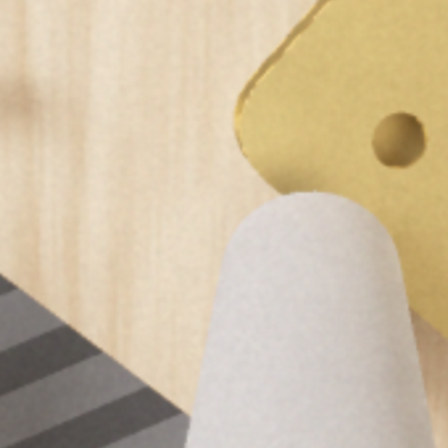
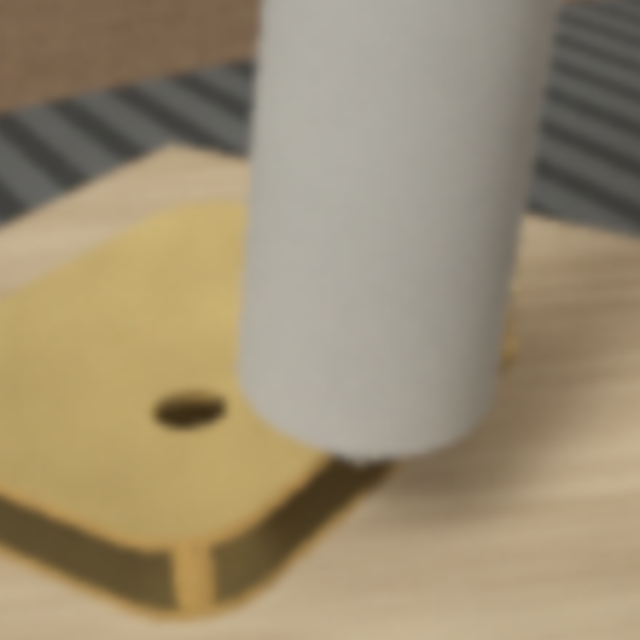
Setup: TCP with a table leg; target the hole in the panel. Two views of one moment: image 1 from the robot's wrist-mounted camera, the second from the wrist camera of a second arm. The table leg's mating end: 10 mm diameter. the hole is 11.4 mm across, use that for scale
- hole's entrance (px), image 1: [400, 141]
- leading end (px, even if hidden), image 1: [310, 255]
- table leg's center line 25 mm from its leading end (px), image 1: [310, 306]
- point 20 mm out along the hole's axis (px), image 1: [430, 157]
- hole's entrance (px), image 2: [189, 409]
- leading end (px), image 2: [358, 438]
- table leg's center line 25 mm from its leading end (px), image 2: [376, 285]
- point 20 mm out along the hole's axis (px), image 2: [176, 284]
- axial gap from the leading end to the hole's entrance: 3.2 mm
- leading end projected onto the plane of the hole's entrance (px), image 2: [359, 458]
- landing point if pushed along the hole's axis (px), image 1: [308, 251]

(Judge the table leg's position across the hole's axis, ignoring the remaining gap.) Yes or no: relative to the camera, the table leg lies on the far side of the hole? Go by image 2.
No

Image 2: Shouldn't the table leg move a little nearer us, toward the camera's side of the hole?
No

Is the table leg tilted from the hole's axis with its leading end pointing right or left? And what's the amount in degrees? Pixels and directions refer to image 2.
6° left

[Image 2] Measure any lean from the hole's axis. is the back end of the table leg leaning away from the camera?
no

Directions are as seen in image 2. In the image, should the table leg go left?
Yes

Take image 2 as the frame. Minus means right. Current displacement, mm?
-23.1 mm

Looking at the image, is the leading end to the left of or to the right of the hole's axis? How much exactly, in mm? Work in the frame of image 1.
18.5 mm left
